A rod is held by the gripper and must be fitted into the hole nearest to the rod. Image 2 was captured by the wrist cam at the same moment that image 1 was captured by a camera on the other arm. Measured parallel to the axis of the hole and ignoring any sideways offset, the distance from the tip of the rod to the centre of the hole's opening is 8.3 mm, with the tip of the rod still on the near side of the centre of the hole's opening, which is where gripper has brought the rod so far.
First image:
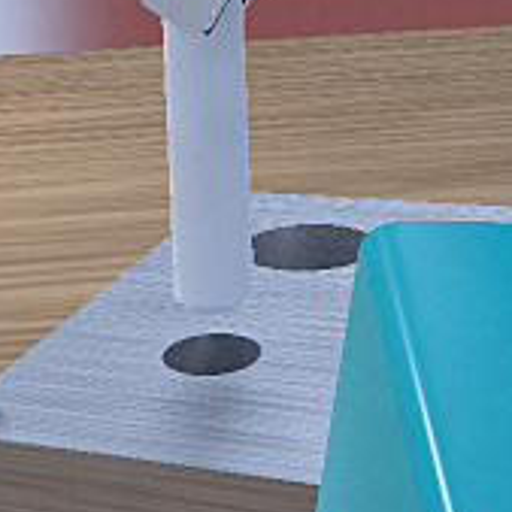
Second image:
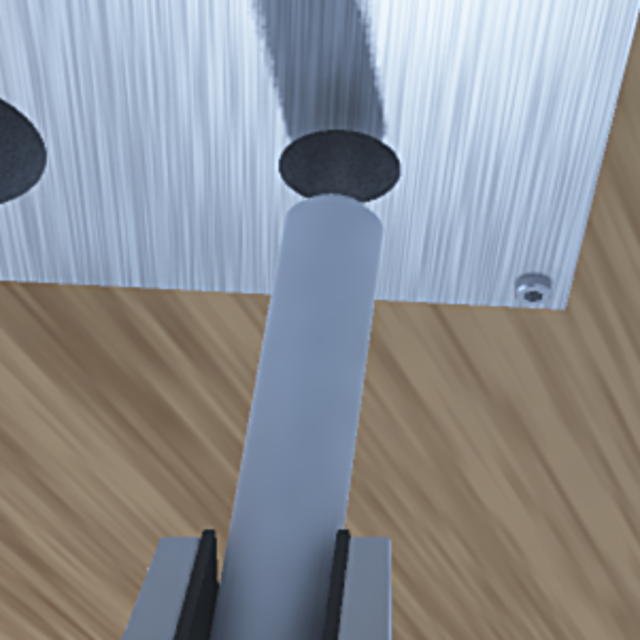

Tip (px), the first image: [214, 306]
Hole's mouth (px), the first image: [212, 353]
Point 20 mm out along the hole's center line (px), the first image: [204, 238]
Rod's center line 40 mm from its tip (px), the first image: [204, 63]
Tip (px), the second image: [335, 214]
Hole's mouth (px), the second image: [339, 168]
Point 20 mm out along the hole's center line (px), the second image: [332, 293]
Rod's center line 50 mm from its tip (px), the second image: [279, 575]
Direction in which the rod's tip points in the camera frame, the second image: [0.08, -0.77, 0.64]
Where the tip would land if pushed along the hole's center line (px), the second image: [339, 164]
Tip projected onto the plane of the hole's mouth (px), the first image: [217, 353]
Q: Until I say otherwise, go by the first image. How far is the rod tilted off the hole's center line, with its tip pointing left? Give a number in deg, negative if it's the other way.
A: +1
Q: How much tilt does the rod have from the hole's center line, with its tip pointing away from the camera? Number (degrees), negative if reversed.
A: -4
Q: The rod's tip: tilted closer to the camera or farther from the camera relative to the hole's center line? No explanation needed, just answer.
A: Closer
